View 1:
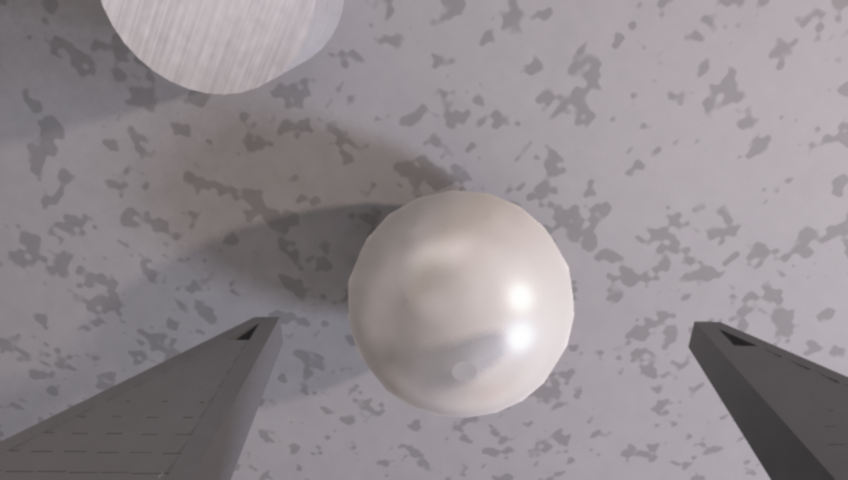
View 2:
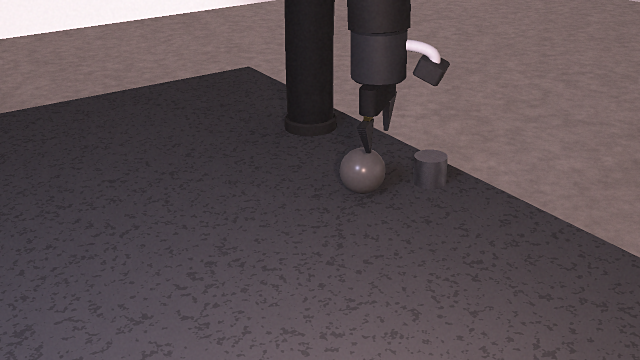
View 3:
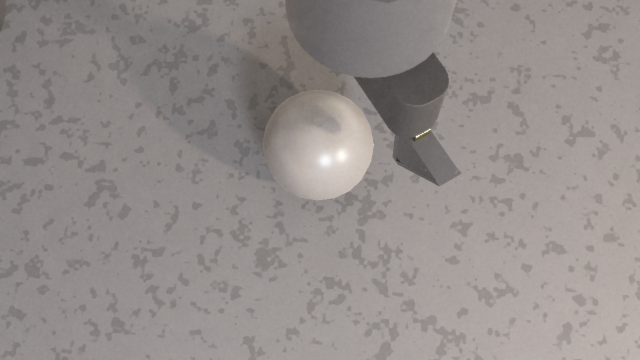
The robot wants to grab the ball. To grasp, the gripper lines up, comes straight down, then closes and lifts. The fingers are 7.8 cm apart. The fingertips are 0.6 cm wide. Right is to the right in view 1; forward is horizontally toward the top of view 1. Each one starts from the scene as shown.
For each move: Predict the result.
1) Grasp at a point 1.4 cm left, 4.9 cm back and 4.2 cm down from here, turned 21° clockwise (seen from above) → It slips out as the fingers close.
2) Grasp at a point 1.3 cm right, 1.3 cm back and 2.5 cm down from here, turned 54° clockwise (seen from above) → It slips out of the fingers as they lift.
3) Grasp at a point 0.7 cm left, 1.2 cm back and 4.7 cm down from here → It's held firmly, and lifts cleanly.
